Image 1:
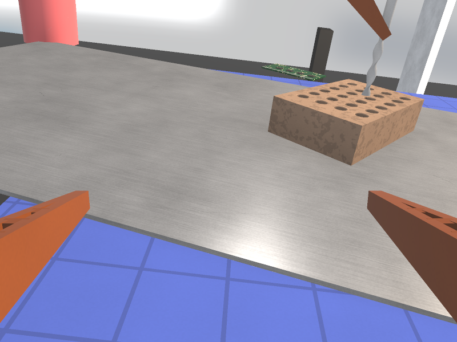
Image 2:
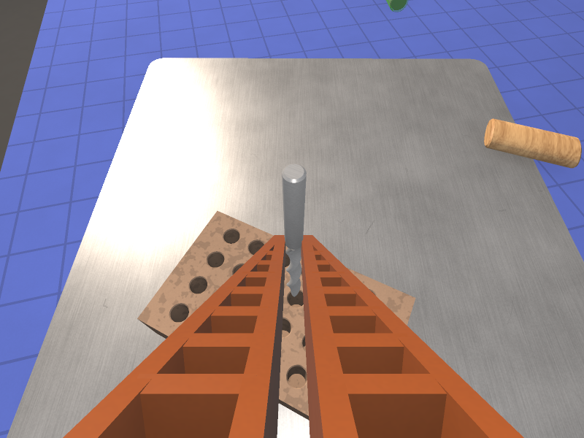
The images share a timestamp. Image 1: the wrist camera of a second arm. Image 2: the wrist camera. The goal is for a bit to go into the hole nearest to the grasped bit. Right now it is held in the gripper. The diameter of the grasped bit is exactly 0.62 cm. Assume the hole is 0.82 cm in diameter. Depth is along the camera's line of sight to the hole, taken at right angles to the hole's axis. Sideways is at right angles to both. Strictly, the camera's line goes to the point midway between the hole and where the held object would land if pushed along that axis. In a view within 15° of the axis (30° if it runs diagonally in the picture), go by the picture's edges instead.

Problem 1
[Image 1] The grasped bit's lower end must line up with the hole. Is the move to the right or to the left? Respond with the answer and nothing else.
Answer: Left
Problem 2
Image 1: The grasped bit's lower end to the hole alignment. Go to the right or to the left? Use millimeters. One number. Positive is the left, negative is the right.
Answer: 2.1
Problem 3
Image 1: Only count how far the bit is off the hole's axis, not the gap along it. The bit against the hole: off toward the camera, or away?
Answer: away
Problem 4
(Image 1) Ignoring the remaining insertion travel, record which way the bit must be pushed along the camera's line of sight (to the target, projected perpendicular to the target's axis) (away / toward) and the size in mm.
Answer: Toward, 1.6 mm
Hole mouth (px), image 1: (360, 101)
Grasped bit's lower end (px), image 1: (365, 95)
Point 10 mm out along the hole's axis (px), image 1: (364, 87)
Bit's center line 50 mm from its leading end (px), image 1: (386, 18)
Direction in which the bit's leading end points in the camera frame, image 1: [-0.11, 0.88, 0.46]
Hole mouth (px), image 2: (296, 298)
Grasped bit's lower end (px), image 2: (293, 290)
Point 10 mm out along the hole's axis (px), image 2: (296, 290)
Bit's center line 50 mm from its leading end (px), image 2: (293, 235)
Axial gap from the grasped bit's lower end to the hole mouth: 4.6 mm
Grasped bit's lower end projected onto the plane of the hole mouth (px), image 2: (293, 293)
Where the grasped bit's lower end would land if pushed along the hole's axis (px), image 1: (363, 101)
